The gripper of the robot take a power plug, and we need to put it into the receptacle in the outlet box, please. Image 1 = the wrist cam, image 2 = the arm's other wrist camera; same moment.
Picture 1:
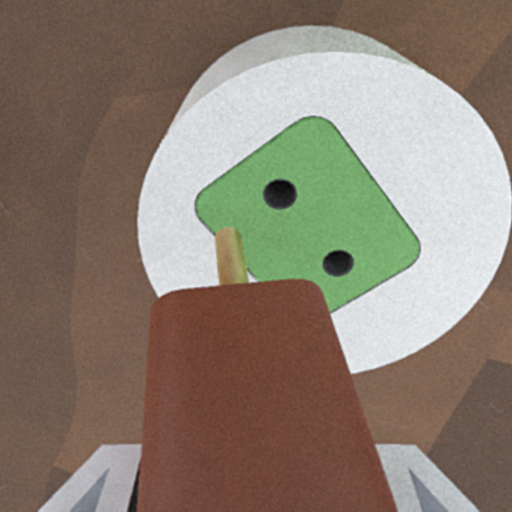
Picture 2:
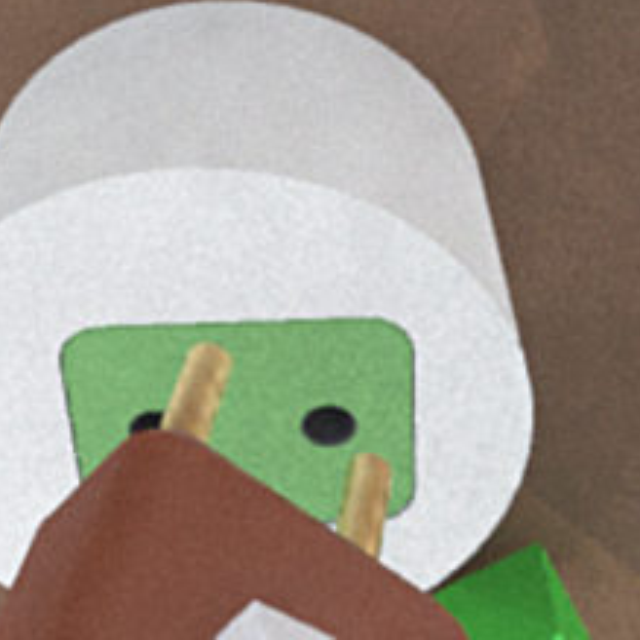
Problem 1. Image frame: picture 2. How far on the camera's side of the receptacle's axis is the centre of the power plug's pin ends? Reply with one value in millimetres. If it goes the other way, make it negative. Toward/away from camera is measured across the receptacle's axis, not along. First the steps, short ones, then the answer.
Picture 2: tip at (292, 411), receptacle at (242, 428)
Picture 1: tip at (229, 279), receptacle at (310, 230)
Let g be the gap along the axis, d the offset away from picture 2's camera, and s the offset to the right in picture 2
s ≈ 5.0 mm
In picture 2 it looks -1.7 mm out along the axis: 0.75 g + 0.66 d - 0.02 s = -1.7
In picture 1 it looks -15.2 mm across the axis (right is positive): 0.94 d - 0.35 s = -15.2
Solving: g = 10.5 mm, d = -14.3 mm
So: 14.3

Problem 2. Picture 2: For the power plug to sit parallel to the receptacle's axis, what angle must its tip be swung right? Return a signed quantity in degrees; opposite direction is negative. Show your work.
Tip at (292, 411)
10 mm back along its center line: (268, 505)
If it were straight, that would be at (290, 504)
The difference has a component of 22.1 px left
At about 11.43 px/mm, that's 22.1 / 11.43 = 1.9 mm
Its back end leans asin(1.9 / 10) = 11° that way, so its tip points right
So: -11

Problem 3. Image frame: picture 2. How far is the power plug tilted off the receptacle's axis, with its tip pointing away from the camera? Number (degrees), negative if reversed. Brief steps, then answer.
Tip at (292, 411)
10 mm back along its center line: (268, 505)
If it were straight, that would be at (290, 504)
The difference has a component of 3.3 px away from the camera
At about 8.16 px/mm, that's 3.3 / 8.16 = 0.4 mm
Its back end leans asin(0.4 / 10) = 2° that way, so its tip points towards the camera
So: -2

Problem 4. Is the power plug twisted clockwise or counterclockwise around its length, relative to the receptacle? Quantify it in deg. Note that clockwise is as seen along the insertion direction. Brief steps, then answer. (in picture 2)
Across its tip, its midline runs from (194, 344) to (388, 477)
Matched to the receptacle, that would run from (176, 396) to (412, 427)
So it's rolled about 38° clockwise
So: Clockwise, 38 deg
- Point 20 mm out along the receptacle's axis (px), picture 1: (323, 297)
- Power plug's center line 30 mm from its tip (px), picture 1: (250, 455)
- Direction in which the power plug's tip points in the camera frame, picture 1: [-0.14, -0.54, 0.83]
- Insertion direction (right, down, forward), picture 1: [0.00, -0.42, 0.91]
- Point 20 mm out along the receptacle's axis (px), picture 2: (230, 607)
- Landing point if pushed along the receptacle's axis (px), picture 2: (293, 329)
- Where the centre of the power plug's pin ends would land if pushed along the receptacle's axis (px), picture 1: (232, 246)

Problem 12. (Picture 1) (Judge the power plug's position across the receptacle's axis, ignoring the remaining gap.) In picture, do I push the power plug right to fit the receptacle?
Yes

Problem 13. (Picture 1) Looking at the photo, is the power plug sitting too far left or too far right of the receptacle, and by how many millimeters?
Too far left, 15.0 mm
